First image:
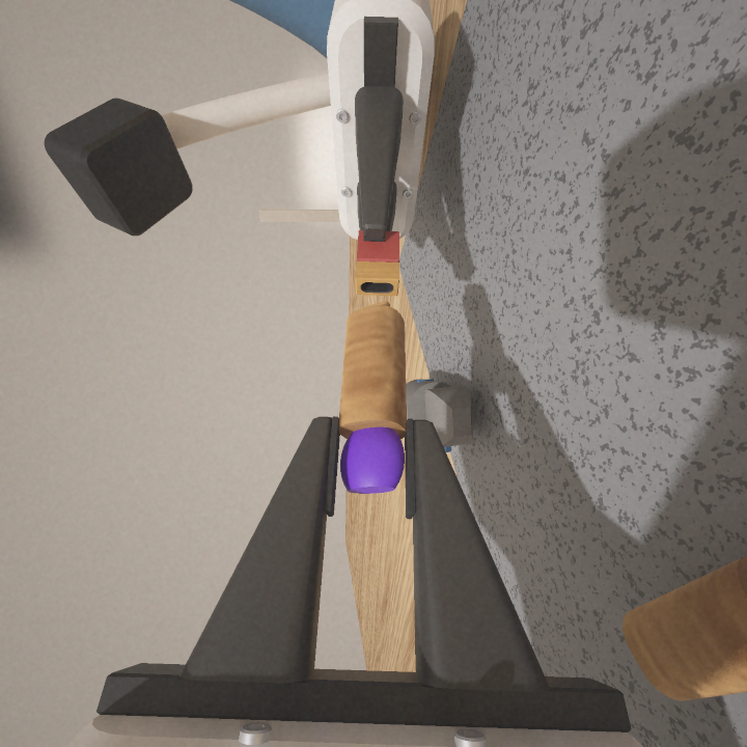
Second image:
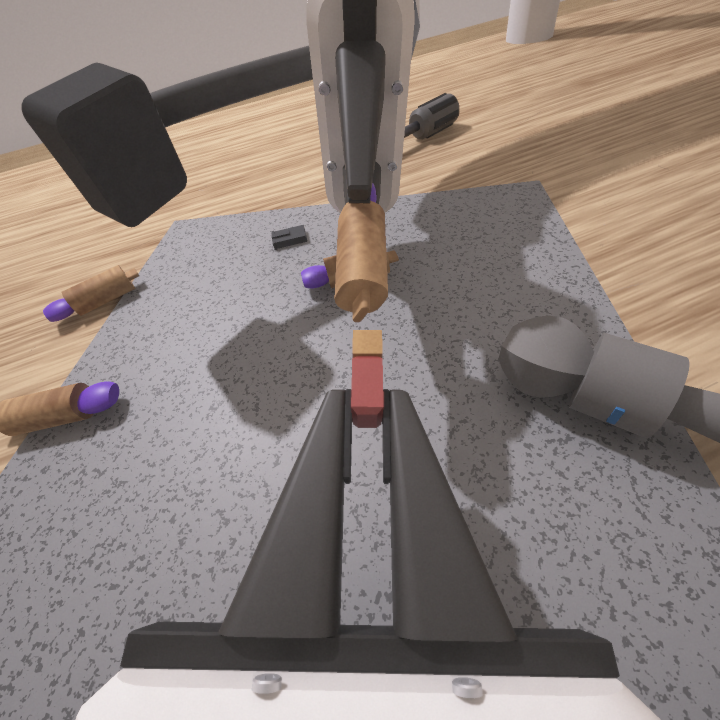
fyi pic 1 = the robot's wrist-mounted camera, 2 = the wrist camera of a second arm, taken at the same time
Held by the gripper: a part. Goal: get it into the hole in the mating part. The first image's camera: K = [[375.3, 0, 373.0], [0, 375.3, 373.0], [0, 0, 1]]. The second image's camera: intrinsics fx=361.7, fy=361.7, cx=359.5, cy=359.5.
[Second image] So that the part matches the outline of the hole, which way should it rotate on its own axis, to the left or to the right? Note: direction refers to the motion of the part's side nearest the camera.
Left
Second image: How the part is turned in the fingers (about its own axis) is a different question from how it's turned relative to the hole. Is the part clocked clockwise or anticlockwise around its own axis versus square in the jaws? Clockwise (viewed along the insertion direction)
Anticlockwise
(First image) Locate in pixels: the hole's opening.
(377, 287)
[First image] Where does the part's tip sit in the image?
(376, 306)
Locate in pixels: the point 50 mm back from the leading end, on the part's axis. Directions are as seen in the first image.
(371, 454)
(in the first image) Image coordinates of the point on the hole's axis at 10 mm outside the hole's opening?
(376, 310)
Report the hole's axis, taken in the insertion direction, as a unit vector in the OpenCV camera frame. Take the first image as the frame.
[0.03, -0.87, 0.50]
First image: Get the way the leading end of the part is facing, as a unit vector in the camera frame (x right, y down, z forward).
[0.03, -0.86, 0.51]
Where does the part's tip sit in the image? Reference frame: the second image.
(361, 315)
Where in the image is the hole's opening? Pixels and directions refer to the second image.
(367, 342)
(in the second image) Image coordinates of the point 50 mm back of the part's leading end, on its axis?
(361, 208)
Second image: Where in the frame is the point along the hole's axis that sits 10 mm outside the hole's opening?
(367, 315)
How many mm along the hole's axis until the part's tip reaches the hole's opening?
10.1 mm
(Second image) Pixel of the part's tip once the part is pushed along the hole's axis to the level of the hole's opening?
(360, 342)
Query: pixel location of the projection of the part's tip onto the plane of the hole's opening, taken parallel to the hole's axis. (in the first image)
(376, 283)
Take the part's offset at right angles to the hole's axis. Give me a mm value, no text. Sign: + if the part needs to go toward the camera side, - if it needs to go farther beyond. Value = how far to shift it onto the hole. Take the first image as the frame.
-2.1
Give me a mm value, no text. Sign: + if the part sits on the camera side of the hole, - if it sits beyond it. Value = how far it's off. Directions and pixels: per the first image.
2.1
